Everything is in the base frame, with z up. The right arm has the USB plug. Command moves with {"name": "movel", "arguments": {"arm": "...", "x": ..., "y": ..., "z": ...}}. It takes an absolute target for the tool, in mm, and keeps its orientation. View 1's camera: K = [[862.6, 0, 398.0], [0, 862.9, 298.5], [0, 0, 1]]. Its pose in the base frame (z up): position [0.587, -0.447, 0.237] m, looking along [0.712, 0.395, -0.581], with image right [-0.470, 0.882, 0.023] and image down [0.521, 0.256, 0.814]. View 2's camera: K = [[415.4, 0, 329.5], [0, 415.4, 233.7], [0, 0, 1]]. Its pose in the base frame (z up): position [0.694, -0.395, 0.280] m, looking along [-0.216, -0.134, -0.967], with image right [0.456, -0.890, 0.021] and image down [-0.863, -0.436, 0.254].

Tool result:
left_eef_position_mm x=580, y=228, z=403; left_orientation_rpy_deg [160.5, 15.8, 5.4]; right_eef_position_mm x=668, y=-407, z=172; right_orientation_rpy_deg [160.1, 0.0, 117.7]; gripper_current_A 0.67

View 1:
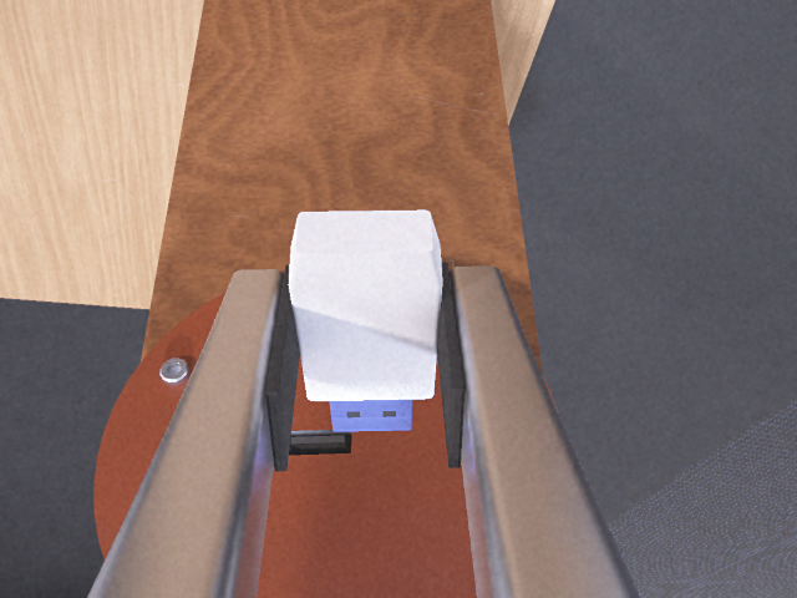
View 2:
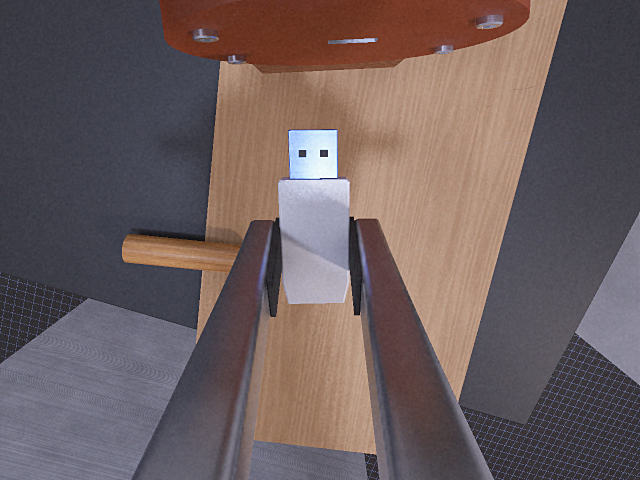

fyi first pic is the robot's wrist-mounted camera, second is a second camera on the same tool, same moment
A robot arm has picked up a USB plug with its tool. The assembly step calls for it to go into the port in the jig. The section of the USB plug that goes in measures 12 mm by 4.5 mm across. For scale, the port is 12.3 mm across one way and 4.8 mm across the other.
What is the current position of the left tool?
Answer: x=580, y=228, z=403
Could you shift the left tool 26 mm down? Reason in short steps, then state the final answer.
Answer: Now at x=580, y=228, z=403
Move by x=0, y=0, z=-26
x: 580 + 0 = 580
y: 228 + 0 = 228
z: 403 - 26 = 377
So: {"name": "movel", "arguments": {"arm": "left", "x": 580, "y": 228, "z": 377}}
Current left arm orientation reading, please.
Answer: [160.5, 15.8, 5.4]
